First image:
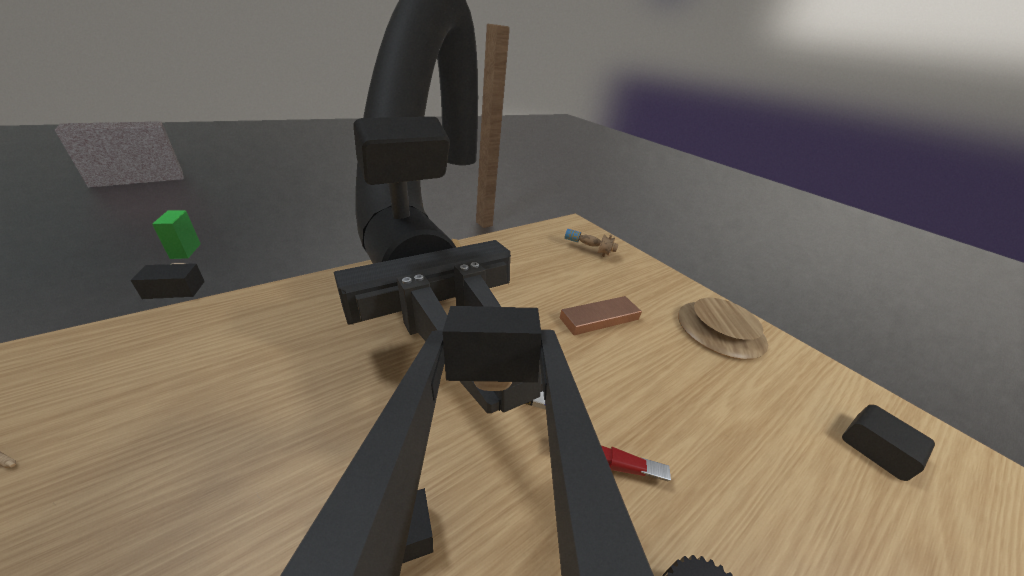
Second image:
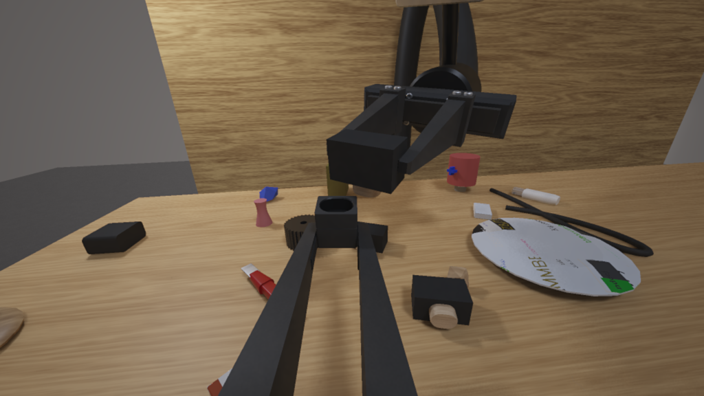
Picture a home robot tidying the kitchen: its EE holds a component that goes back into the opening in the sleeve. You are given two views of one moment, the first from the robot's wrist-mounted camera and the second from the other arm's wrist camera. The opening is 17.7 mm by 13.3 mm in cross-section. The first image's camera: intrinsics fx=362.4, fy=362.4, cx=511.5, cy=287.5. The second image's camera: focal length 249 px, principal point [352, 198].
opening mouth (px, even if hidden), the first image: [513, 356]
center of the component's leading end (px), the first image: [493, 381]
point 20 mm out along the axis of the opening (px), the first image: [512, 320]
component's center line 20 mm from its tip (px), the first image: [493, 342]
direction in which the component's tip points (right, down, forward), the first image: [-0.03, 0.90, 0.44]
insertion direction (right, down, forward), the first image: [0.01, 0.89, 0.45]
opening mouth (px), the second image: [336, 204]
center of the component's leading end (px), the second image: [367, 191]
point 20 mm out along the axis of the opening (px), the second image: [335, 170]
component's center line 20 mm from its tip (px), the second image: [366, 158]
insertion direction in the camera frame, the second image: [0.00, 0.85, 0.53]
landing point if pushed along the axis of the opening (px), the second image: [367, 193]
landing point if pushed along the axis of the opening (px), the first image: [493, 383]
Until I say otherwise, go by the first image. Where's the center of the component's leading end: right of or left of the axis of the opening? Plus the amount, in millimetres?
9.4 mm left
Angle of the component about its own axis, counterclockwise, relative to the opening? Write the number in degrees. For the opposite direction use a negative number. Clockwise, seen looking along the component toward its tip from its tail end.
-30
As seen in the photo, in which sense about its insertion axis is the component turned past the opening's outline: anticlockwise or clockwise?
clockwise
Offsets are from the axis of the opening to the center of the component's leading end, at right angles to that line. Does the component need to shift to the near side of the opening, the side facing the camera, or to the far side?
far
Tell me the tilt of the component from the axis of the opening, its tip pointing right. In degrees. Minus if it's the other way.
-2
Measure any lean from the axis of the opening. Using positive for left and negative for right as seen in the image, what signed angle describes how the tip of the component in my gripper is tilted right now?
2°
